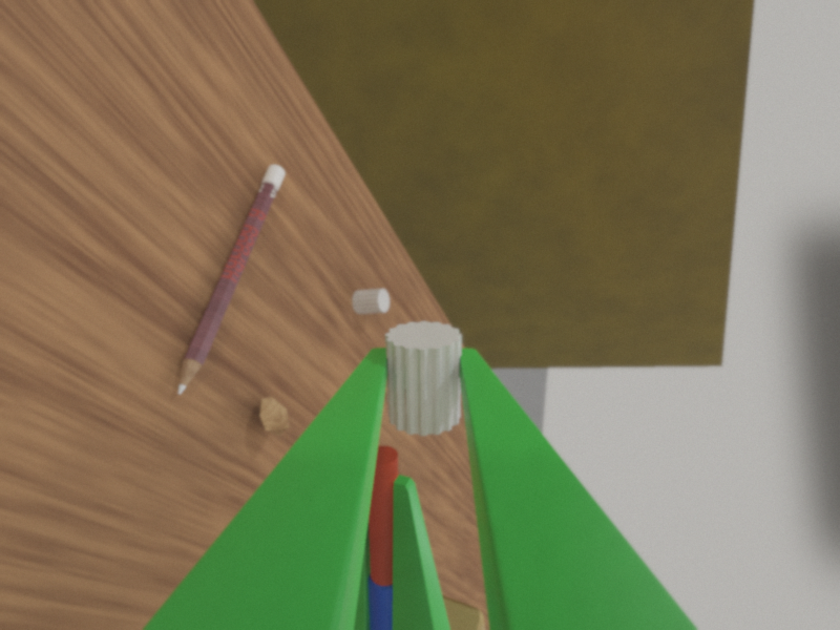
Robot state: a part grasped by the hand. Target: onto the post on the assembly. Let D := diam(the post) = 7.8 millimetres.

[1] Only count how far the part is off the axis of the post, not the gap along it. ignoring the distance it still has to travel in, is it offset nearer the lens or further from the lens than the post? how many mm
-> further from the lens, 1.5 mm
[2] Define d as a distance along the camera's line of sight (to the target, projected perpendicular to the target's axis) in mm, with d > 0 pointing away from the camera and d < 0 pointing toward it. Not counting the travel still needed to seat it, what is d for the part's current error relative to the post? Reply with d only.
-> 1.5
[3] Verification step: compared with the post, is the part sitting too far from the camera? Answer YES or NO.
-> YES
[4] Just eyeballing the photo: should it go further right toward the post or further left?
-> It should go further left.
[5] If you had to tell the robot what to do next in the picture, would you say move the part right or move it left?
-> I'd say move it left.
